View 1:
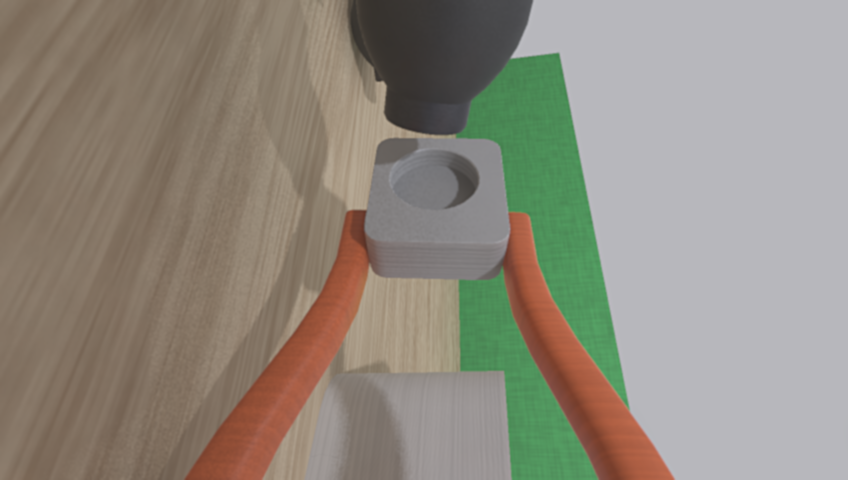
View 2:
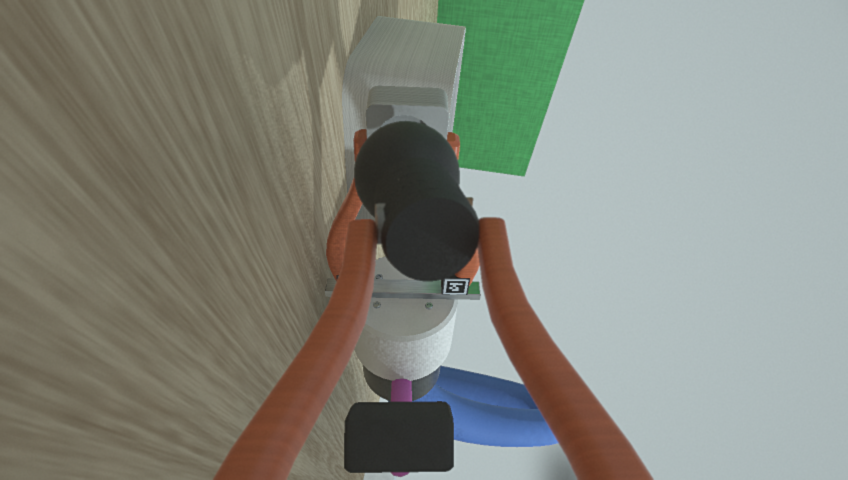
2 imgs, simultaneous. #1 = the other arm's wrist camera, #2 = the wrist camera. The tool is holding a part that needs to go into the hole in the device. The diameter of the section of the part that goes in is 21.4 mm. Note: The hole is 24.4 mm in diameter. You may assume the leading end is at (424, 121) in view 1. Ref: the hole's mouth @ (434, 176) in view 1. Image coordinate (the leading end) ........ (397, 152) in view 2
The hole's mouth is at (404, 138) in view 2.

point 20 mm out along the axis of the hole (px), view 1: (435, 115)
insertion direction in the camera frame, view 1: [0.01, 0.64, 0.77]
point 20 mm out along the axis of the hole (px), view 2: (403, 166)
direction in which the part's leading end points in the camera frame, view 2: [-0.17, -0.46, 0.87]
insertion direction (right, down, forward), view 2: [-0.01, -0.73, 0.69]
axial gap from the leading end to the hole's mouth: 15.6 mm
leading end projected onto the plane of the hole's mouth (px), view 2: (399, 131)
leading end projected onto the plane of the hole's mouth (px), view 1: (425, 167)

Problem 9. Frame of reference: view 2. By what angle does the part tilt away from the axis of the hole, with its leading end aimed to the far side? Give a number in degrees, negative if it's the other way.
19.6

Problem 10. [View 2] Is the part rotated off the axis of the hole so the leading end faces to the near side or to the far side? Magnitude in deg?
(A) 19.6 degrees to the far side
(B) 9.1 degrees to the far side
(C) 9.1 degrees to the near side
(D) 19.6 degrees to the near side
A

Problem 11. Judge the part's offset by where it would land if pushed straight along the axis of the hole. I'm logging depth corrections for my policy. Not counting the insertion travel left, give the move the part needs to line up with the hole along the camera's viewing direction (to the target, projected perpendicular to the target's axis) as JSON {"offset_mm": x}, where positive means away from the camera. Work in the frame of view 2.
{"offset_mm": 3.7}

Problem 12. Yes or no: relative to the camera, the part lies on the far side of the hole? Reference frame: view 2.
No

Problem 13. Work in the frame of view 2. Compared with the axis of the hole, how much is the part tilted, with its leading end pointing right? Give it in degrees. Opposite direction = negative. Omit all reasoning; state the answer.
-7.9
